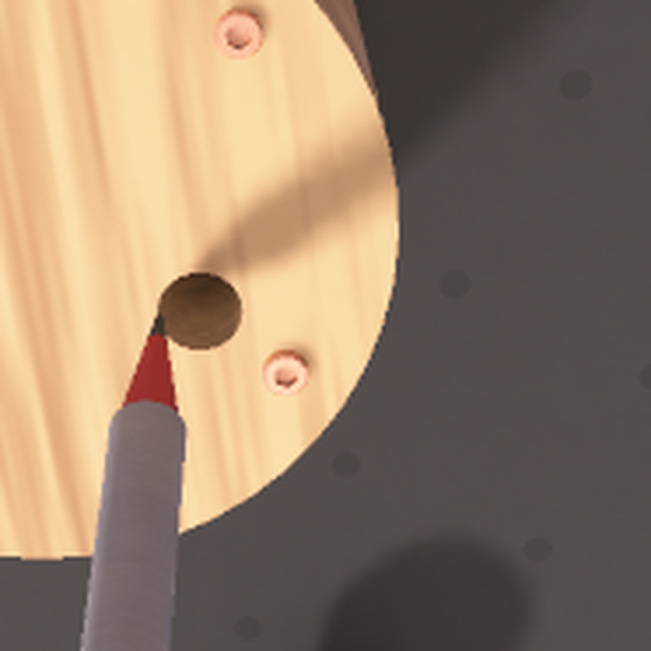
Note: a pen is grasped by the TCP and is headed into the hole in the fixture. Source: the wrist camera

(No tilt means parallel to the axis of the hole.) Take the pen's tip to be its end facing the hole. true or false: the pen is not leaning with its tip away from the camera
true
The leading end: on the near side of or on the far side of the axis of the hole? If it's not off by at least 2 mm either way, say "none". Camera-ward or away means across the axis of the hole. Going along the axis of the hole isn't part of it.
none
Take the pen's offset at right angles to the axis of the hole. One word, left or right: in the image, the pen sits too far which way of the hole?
left
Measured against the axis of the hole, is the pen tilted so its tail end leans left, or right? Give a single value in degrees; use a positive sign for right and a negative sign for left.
-2
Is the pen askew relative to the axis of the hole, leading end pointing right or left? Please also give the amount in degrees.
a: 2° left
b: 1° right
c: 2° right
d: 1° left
c
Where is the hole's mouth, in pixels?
x=199, y=311
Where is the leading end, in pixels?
x=159, y=316
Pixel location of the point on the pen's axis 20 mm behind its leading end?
x=147, y=439
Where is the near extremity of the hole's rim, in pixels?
x=201, y=272
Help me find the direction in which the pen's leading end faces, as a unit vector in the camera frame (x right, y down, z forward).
[0.10, -0.64, 0.76]
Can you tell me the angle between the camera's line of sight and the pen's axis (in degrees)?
38
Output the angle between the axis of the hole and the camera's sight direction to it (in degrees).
24
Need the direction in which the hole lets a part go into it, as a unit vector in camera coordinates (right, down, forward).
[0.07, -0.44, 0.90]
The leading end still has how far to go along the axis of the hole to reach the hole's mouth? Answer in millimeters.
2.8 mm
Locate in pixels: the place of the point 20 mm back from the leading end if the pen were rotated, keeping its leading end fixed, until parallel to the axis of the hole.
x=154, y=399
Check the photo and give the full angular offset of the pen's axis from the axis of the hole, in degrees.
14
